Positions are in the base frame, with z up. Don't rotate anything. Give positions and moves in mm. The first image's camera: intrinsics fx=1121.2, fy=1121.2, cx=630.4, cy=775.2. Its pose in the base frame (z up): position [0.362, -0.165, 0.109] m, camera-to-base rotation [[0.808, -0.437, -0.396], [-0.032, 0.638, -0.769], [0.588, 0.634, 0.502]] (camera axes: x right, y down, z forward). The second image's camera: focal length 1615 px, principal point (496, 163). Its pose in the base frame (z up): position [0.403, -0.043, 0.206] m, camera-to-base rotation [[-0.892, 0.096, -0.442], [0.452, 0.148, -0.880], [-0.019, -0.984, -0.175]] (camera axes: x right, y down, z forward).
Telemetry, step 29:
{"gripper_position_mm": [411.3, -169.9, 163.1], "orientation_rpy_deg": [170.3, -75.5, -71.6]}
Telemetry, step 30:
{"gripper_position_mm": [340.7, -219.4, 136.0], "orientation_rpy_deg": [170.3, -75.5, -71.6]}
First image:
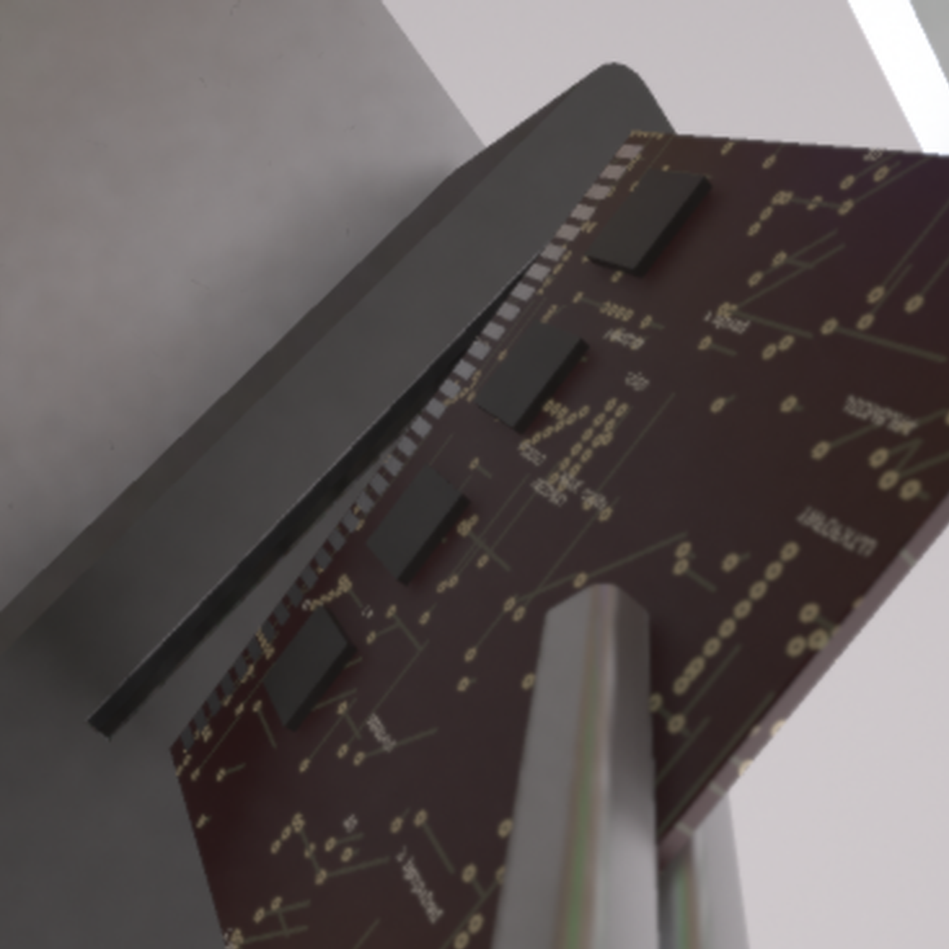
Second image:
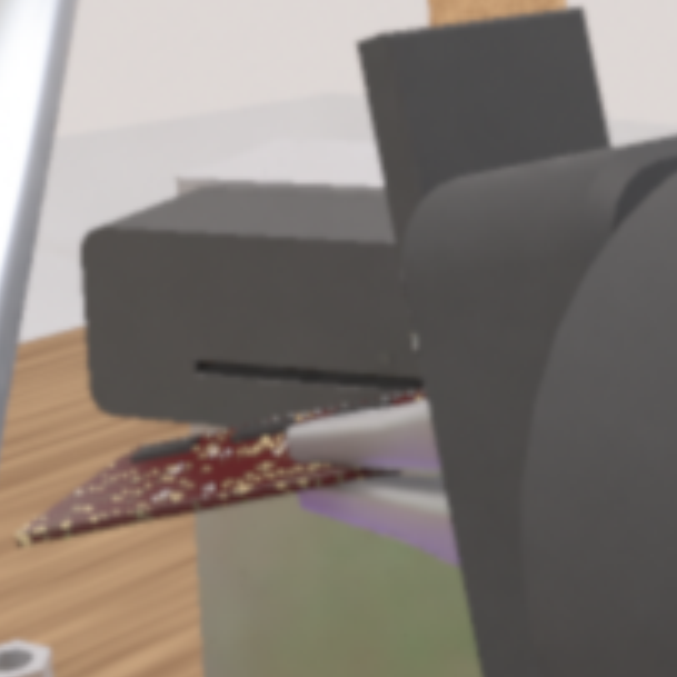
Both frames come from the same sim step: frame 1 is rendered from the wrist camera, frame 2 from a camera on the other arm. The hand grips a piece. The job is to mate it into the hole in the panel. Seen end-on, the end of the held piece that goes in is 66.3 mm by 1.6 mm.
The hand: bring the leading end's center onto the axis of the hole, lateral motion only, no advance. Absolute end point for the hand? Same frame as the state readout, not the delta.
[340.6, -219.3, 135.9]

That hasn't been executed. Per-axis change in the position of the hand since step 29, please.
[-70.6, -49.5, -27.1]
